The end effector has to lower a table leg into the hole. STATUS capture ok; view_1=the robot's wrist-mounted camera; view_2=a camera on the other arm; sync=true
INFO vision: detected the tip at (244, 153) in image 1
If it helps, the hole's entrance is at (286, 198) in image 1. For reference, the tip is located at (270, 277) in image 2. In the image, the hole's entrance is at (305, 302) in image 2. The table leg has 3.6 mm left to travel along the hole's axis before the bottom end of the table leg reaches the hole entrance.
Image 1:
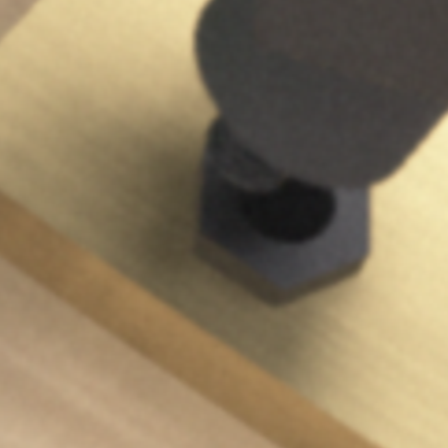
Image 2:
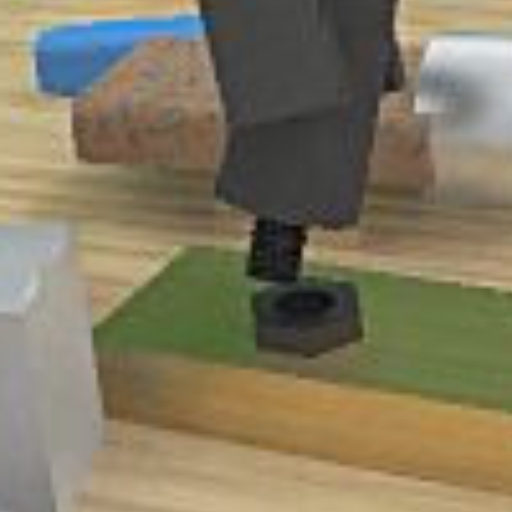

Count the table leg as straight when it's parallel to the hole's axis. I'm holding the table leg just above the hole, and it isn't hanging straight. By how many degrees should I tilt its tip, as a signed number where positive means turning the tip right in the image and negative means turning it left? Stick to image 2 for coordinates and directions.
17°
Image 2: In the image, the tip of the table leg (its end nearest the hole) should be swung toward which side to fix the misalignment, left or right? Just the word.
right
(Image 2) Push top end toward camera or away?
toward
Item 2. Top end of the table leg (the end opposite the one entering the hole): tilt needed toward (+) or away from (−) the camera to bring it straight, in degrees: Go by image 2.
10°
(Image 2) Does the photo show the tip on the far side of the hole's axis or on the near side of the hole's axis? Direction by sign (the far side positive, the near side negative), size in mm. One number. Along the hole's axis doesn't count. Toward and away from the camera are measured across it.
1.6
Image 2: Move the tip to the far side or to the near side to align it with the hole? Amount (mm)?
1.6 mm to the near side
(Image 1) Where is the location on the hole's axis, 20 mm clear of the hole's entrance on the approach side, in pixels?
(342, 76)
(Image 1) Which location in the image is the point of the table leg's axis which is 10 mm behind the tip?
(304, 84)
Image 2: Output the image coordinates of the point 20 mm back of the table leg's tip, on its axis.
(301, 139)
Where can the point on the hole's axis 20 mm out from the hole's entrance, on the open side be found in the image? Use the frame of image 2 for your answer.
(293, 170)
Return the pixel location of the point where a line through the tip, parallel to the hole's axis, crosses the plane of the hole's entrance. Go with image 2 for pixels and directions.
(272, 300)
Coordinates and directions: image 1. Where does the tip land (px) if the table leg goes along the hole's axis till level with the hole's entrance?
(236, 173)
